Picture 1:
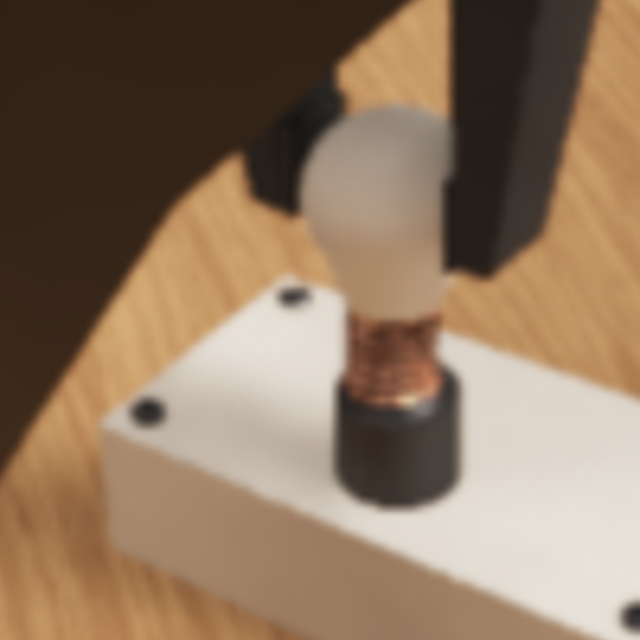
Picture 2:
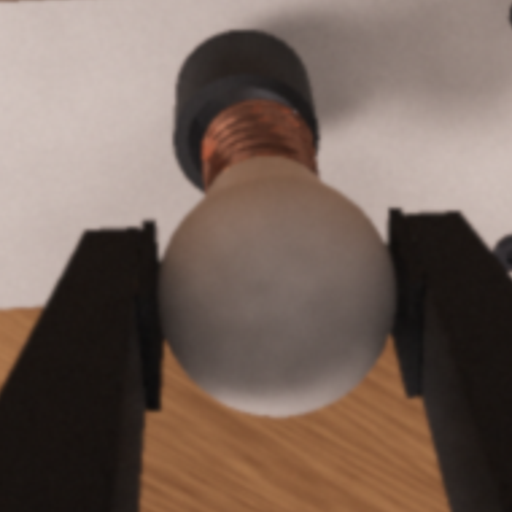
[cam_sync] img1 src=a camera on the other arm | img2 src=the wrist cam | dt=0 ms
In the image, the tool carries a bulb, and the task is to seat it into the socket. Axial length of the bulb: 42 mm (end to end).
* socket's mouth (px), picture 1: (397,388)
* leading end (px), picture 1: (390,382)
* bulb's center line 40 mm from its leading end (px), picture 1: (394,124)
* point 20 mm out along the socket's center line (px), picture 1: (396,270)
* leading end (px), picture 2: (257,143)
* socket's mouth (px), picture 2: (246,141)
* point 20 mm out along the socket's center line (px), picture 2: (252,224)
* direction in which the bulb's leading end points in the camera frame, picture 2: [-0.06, -0.50, 0.86]
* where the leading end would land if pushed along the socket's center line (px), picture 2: (257,141)
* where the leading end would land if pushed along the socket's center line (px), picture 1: (390,385)
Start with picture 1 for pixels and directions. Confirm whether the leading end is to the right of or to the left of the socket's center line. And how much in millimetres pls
left, 1 mm
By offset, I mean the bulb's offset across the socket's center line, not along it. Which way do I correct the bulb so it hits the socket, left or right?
right
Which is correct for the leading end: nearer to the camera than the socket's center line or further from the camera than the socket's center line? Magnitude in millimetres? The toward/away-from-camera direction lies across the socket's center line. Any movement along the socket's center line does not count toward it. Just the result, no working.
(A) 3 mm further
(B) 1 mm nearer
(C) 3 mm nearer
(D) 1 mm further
D
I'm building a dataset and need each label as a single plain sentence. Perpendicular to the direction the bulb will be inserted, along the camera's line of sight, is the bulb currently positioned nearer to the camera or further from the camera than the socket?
It is positioned further from the camera.
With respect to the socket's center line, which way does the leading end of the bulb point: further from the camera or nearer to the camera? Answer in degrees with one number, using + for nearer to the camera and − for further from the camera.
4
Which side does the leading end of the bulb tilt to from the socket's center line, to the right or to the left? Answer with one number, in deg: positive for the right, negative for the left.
-1
